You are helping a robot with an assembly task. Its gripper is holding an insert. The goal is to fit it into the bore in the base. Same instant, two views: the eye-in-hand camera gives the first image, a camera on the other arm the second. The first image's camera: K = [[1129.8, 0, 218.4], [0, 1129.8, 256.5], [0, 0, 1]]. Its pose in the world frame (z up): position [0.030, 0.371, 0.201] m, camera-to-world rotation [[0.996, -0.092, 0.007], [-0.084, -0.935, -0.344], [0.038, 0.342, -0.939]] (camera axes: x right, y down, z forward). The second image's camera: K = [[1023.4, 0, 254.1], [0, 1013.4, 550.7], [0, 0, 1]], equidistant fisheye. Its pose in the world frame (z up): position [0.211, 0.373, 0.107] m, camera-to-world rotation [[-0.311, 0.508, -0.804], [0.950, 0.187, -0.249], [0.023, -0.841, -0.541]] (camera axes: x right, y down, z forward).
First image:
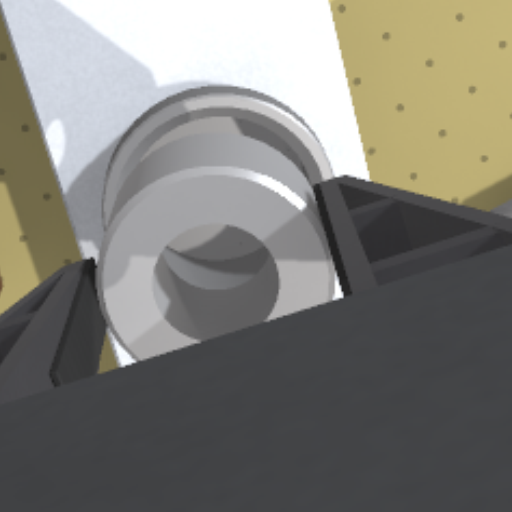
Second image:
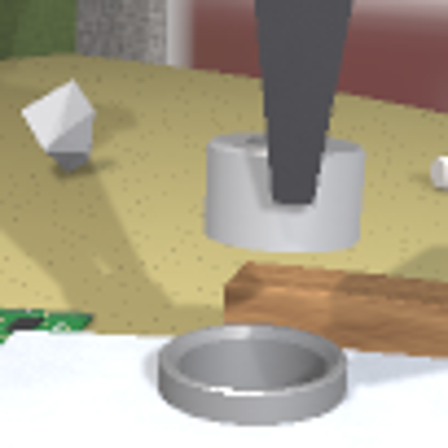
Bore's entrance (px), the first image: (220, 212)
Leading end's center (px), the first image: (216, 237)
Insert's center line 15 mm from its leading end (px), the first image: (215, 276)
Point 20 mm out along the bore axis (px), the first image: (226, 255)
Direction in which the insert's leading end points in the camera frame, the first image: [0.00, -0.33, 0.94]
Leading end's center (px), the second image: (281, 234)
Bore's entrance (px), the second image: (253, 354)
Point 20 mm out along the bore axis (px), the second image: (255, 258)
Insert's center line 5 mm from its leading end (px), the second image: (283, 208)
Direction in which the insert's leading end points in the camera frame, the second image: [-0.05, 0.86, 0.51]
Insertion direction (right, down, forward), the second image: [-0.02, 0.84, 0.54]
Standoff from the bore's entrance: 25.0 mm
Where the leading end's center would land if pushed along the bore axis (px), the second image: (277, 355)
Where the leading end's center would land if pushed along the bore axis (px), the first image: (210, 184)
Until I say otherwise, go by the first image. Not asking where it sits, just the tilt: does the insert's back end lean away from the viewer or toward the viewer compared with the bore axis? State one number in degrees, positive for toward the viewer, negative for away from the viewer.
0.7
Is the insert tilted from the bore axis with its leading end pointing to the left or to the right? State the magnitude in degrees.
Right, 2.1°
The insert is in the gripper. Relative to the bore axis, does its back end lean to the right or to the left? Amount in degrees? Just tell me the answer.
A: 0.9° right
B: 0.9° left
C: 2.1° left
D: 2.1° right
C
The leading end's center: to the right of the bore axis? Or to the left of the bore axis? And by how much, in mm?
Left, 1.1 mm
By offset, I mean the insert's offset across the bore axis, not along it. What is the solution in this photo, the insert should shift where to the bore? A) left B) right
B
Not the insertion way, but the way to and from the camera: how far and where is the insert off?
4.7 mm too close to the camera
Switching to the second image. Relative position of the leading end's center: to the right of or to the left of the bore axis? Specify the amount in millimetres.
Right, 4.8 mm
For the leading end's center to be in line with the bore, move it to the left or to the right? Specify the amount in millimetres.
Left, 4.8 mm
